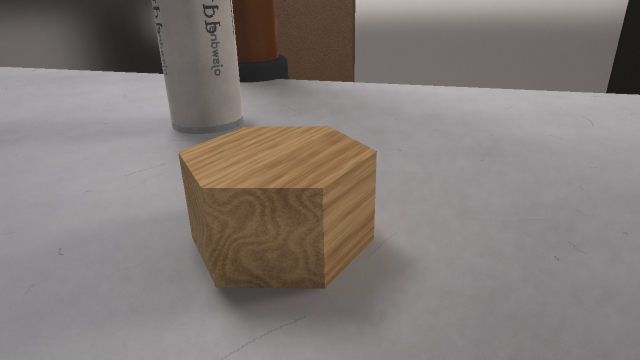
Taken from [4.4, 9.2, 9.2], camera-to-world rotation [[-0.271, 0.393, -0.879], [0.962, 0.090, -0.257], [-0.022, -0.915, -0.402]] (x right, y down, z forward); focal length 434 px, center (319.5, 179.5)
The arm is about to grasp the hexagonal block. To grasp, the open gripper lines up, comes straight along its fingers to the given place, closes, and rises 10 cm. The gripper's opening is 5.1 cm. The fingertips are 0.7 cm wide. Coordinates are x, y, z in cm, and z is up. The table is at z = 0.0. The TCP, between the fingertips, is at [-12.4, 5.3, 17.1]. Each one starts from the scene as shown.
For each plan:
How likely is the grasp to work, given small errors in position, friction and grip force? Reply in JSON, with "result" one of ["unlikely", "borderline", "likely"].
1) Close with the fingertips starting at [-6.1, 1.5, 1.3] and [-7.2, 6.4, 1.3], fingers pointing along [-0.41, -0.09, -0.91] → {"result": "borderline"}
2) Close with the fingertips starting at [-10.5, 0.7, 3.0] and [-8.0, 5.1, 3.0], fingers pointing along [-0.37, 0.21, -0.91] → {"result": "unlikely"}
